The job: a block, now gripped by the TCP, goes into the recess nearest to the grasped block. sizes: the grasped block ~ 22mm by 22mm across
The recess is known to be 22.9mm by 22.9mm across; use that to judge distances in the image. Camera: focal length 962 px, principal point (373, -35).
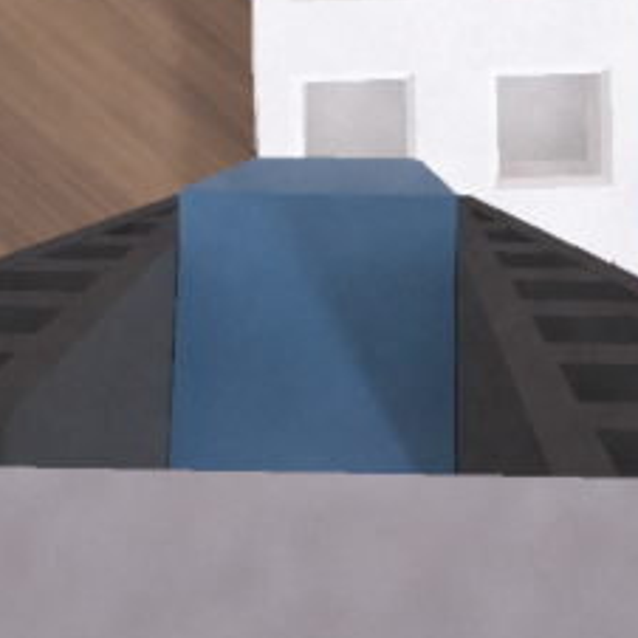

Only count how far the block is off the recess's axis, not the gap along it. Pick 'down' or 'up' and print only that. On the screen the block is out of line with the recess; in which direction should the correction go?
down

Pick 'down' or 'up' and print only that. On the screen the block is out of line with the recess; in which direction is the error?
up

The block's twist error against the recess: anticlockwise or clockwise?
The twist error is clockwise.

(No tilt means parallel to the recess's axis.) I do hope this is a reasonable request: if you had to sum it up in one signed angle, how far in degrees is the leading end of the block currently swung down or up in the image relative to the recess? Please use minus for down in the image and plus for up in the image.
-11.1°

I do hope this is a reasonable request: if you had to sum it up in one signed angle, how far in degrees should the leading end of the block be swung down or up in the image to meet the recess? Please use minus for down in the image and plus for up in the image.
+11.1°
